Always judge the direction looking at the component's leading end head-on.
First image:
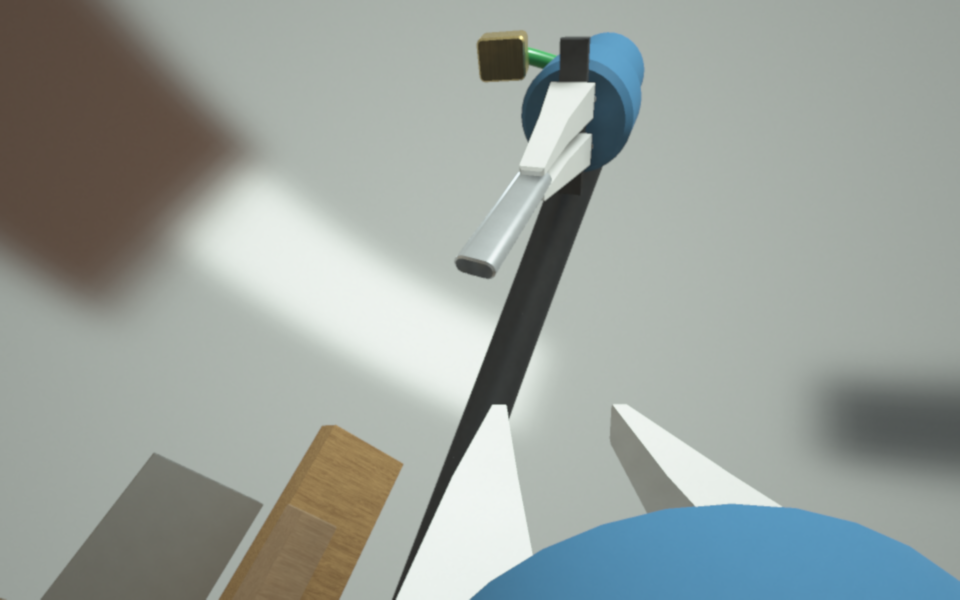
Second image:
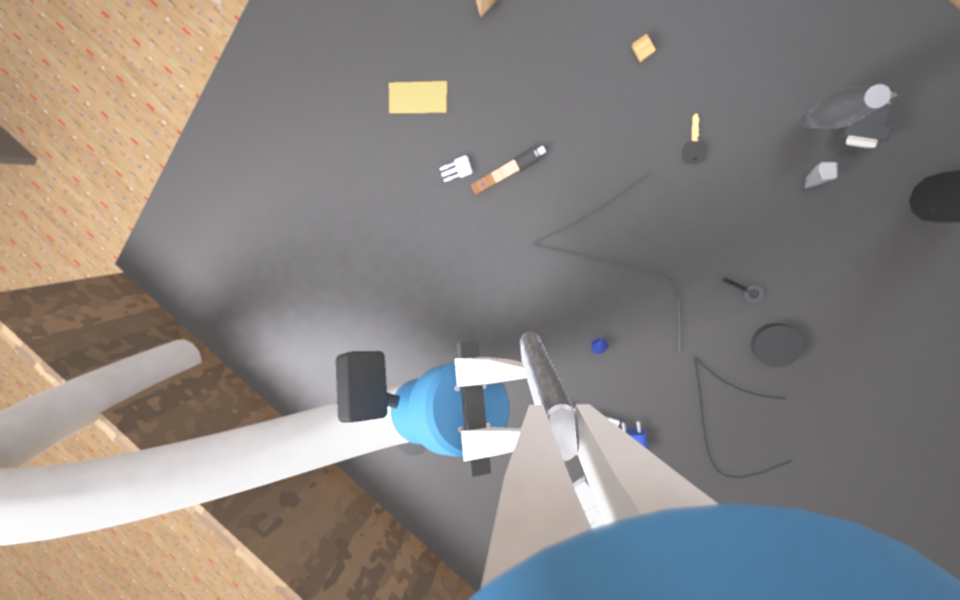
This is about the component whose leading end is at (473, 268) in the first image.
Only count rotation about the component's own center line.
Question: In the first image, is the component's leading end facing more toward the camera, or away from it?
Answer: Toward

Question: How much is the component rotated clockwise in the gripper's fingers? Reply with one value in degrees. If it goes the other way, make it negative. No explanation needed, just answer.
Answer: 6
